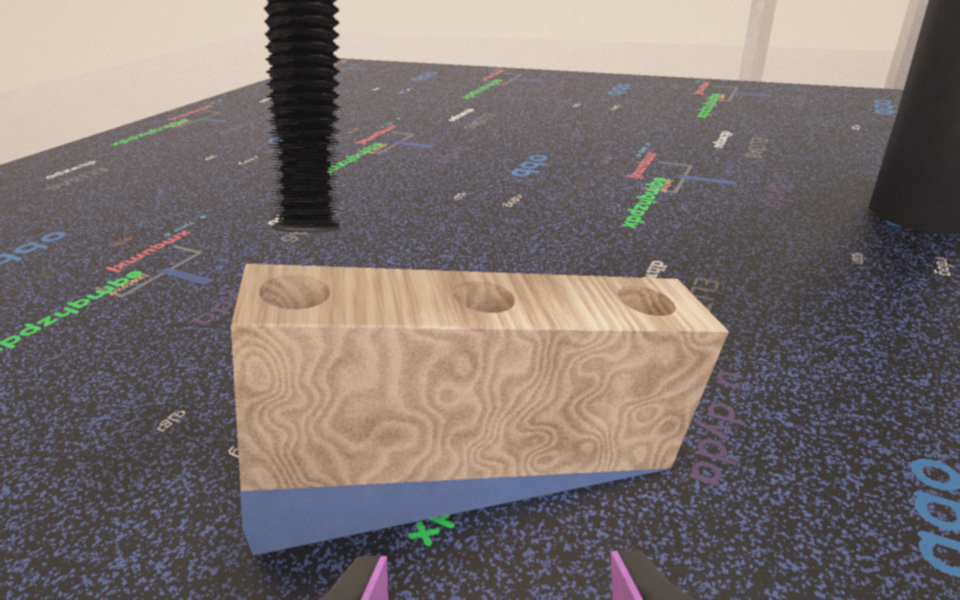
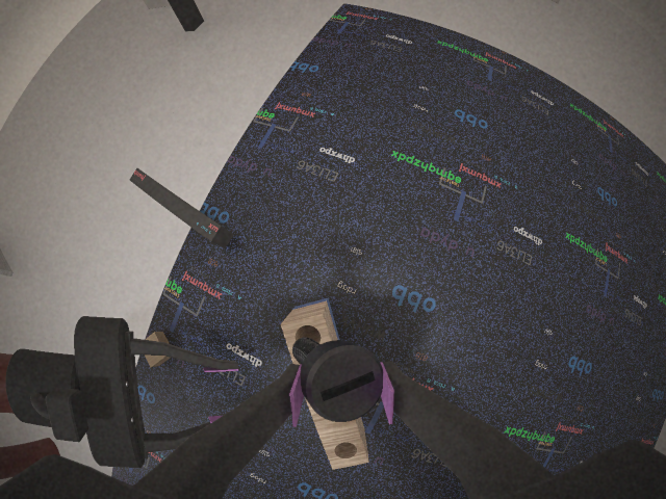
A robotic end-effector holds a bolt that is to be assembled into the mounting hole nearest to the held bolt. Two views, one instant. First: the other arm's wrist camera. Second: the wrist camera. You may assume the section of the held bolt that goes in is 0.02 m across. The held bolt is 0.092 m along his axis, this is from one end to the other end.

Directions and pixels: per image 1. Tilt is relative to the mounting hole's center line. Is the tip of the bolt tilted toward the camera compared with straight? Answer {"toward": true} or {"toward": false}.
{"toward": true}
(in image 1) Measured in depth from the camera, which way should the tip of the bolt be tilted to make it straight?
Away from the camera
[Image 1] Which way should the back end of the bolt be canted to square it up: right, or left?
It should be canted right.
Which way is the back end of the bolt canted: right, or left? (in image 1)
It's canted left.
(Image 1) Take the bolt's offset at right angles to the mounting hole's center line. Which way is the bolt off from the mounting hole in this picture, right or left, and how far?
Right, 3.1 mm
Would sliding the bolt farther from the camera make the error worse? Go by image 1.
No
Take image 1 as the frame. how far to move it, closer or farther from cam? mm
farther, 1.2 mm
